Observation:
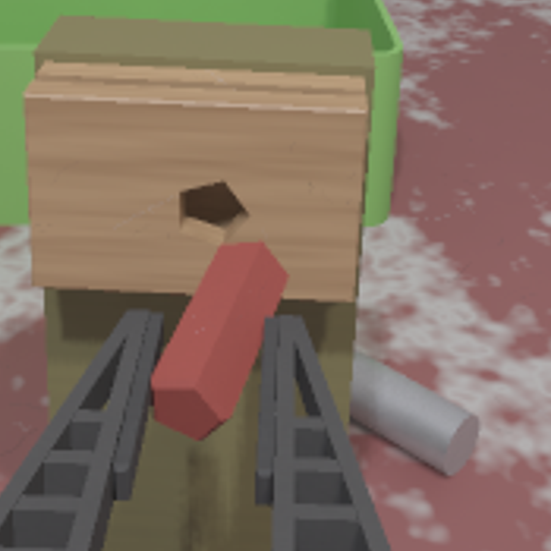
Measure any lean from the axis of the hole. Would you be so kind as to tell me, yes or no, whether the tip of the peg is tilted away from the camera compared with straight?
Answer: No

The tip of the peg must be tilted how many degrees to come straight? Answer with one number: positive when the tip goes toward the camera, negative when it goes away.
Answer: -11°

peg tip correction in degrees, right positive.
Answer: -13

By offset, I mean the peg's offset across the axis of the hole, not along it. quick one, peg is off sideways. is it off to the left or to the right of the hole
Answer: to the right

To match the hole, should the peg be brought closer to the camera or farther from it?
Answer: Closer
